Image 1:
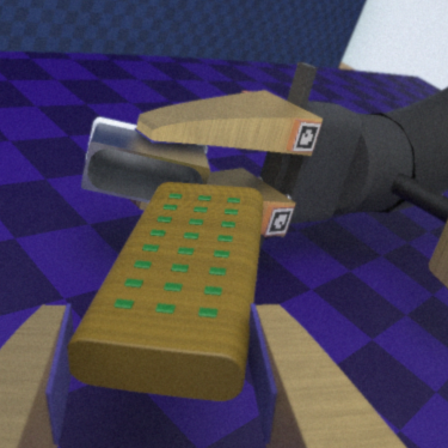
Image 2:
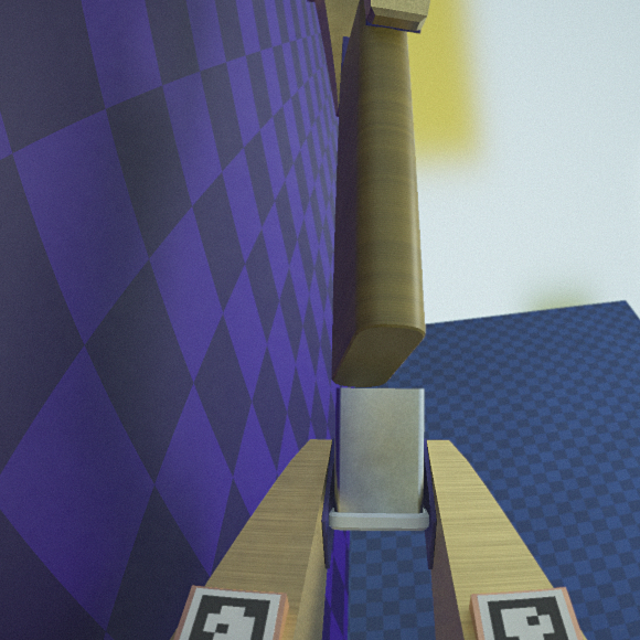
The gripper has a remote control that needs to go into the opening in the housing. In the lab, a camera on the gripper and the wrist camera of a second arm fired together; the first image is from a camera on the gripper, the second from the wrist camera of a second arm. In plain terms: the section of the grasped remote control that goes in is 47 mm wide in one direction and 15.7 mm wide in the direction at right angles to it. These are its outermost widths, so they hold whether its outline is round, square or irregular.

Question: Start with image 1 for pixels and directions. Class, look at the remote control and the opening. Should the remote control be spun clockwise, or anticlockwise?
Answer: clockwise
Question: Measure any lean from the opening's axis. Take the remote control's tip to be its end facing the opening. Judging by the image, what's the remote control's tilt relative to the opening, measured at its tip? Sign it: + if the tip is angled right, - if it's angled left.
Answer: 12°
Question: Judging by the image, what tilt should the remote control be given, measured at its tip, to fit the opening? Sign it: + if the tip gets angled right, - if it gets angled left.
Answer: -12°
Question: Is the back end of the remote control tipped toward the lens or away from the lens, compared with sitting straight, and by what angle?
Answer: Toward the lens, 2°
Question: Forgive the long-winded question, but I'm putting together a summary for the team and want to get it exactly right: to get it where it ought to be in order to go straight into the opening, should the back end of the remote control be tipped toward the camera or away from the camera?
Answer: Away
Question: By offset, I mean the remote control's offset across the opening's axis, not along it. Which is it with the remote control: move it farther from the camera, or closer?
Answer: Move it closer to the camera, 11.1 mm.
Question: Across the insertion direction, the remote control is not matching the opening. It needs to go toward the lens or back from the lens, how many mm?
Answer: Toward the lens, 11.1 mm.
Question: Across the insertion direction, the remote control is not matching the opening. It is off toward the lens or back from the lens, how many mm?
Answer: Back from the lens, 11.1 mm.
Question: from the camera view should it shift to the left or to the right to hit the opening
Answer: to the left
